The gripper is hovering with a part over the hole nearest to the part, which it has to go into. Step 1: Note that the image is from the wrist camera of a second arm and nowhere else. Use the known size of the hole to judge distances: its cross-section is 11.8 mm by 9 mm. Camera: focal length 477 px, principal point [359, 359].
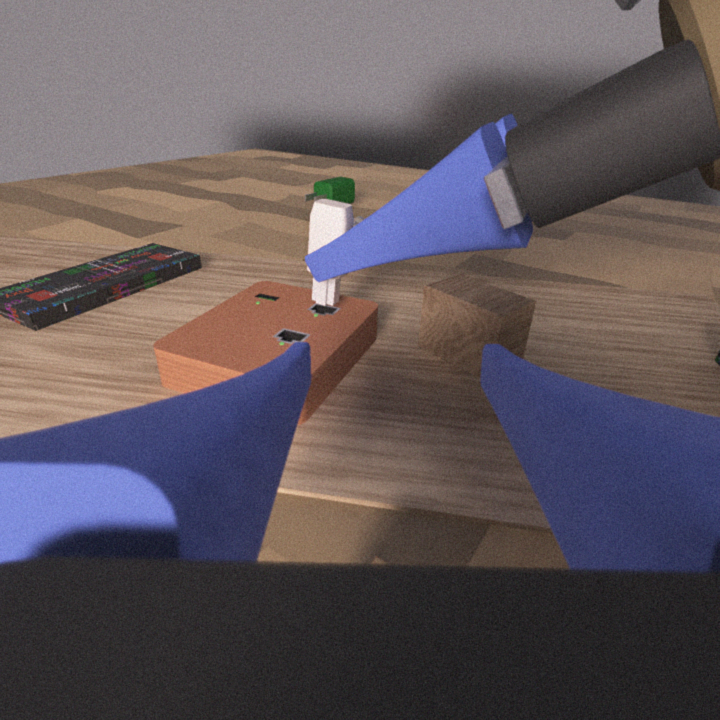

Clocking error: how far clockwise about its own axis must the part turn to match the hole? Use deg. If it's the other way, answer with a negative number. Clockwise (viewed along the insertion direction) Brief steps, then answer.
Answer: Across its tip, its midline runs from [314, 297] to [335, 303]
Matched to the hole, that would run from [314, 297] to [335, 303]
So it's rolled about 0°
Answer: 0
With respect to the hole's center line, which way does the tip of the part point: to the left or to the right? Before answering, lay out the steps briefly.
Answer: Tip at [325, 300]
30 mm back along its center line: [330, 241]
If it were straight, that would be at [324, 241]
The difference has a component of 5.4 px to the right
At about 2.16 px/mm, that's 5.4 / 2.16 = 2.5 mm
Its top leans asin(2.5 / 30) = 5° that way, so its tip points to the left
Answer: left
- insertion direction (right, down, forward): [-0.03, 0.86, 0.51]
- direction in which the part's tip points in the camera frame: [-0.11, 0.85, 0.52]
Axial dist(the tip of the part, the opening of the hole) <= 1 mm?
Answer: no
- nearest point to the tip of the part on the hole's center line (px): [323, 301]
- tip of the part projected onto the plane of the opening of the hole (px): [325, 308]
